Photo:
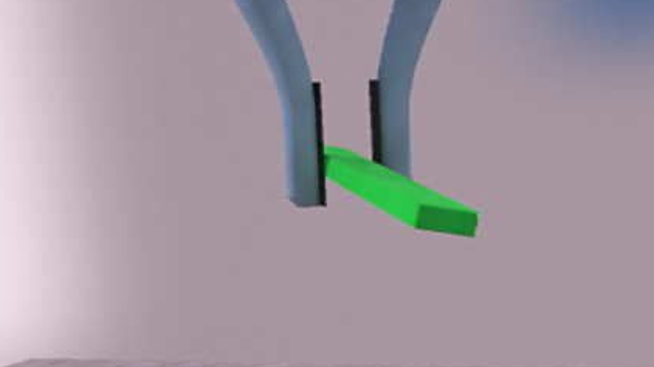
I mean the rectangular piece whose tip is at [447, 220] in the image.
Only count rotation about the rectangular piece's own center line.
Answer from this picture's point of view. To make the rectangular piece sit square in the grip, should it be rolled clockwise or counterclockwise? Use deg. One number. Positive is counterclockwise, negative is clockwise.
13
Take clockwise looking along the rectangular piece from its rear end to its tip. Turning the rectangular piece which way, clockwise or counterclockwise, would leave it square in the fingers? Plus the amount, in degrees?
clockwise, 13 degrees
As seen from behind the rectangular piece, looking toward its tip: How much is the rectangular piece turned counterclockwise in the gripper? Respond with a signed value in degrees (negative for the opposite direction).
13
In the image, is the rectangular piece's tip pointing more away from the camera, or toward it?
toward
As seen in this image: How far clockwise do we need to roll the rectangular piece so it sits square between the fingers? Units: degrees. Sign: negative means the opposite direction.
-13
